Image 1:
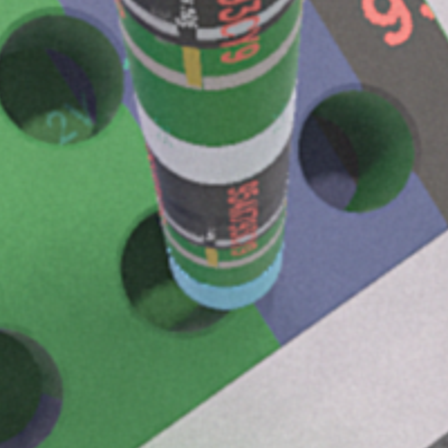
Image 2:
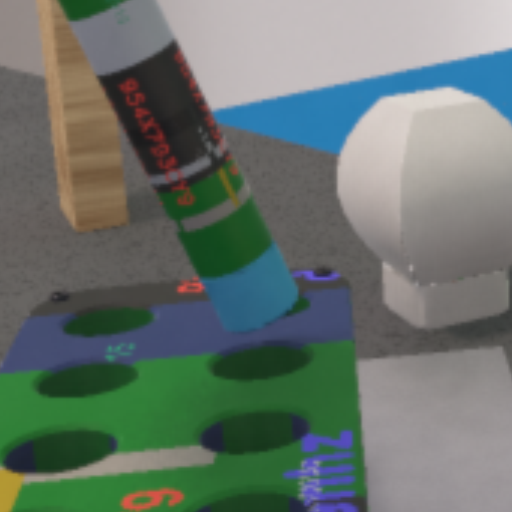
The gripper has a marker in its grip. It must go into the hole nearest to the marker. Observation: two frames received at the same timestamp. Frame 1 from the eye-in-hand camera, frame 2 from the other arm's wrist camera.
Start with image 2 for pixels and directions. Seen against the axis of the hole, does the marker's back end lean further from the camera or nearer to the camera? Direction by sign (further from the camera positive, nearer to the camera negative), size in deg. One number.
-5

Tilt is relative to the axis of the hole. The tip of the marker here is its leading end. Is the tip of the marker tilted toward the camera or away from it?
away

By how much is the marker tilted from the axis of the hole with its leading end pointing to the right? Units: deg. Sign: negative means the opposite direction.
19

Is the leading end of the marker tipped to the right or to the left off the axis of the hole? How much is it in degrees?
right, 19 degrees

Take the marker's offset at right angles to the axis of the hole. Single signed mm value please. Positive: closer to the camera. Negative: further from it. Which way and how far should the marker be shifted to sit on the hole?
4.1
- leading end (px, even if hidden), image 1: (226,256)
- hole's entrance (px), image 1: (184,268)
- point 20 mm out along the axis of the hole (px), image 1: (220,262)
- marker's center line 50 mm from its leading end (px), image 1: (217,123)
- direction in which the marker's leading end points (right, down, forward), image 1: [0.00, 0.23, 0.97]
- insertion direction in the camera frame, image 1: [-0.27, 0.01, 0.96]
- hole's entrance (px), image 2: (260,359)
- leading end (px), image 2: (263,312)
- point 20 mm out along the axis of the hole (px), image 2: (250,253)
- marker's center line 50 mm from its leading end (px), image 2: (143,72)
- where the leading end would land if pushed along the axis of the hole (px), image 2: (266,351)
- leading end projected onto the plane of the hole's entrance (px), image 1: (212,258)

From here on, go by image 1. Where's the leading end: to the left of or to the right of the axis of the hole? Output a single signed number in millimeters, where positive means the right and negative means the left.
4.0
